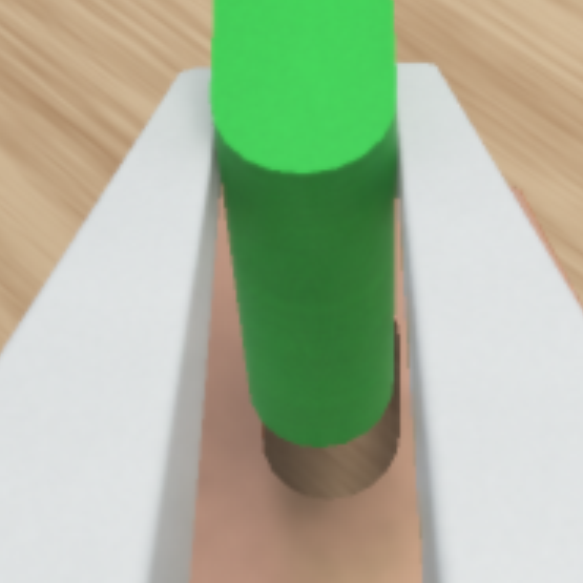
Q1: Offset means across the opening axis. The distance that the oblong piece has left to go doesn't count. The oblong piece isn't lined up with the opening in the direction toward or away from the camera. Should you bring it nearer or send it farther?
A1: Farther

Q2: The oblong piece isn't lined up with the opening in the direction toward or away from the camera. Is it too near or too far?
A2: Too near

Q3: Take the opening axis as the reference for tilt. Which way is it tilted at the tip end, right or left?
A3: left

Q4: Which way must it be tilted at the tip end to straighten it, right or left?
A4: right

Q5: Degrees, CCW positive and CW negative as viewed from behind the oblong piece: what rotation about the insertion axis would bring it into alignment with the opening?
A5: -3°

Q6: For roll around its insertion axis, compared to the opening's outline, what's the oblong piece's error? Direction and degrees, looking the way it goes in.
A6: Counterclockwise 3°
